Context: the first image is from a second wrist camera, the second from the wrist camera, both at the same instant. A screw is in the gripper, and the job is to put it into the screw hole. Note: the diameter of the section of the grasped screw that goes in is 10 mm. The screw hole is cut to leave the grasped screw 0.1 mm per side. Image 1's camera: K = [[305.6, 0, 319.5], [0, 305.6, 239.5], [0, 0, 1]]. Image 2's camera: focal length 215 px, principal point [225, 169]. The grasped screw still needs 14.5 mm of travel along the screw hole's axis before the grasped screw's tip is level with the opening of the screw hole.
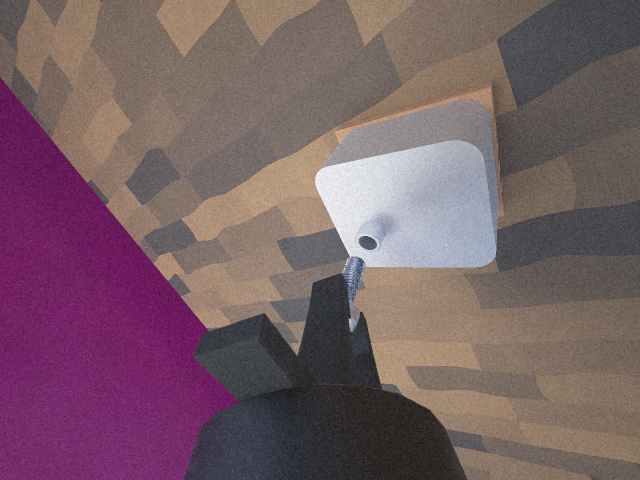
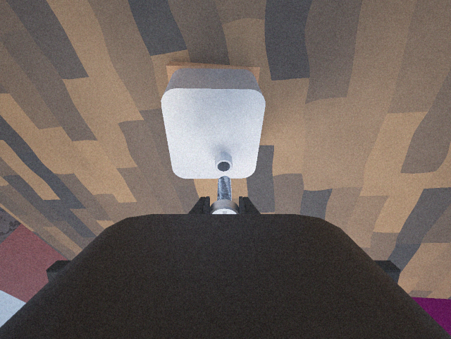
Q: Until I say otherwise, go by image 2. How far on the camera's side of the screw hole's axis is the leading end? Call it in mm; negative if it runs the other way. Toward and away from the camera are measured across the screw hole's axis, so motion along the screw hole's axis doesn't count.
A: -1.3
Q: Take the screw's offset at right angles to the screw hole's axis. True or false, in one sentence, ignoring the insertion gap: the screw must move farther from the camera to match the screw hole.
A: False, it must not move farther from the camera.
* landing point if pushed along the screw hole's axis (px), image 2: [223, 167]
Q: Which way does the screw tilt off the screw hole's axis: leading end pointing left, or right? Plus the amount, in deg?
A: 2.2° right
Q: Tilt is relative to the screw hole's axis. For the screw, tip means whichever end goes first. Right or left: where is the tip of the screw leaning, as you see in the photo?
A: right
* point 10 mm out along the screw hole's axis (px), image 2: [224, 175]
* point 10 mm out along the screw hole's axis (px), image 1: [361, 256]
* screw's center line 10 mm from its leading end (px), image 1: [351, 276]
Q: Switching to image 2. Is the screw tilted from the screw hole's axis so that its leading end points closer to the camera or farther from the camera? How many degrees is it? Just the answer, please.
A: 4.8° farther
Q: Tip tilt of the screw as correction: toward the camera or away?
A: As correction, the tip should be tilted 4.8° toward the camera.
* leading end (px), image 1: [356, 262]
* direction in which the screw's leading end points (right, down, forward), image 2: [0.00, -0.59, 0.81]
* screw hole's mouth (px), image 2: [223, 166]
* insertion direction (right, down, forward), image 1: [0.40, -0.66, 0.63]
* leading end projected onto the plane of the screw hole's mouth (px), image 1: [365, 243]
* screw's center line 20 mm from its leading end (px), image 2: [224, 199]
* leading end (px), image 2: [224, 180]
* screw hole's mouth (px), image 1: [367, 243]
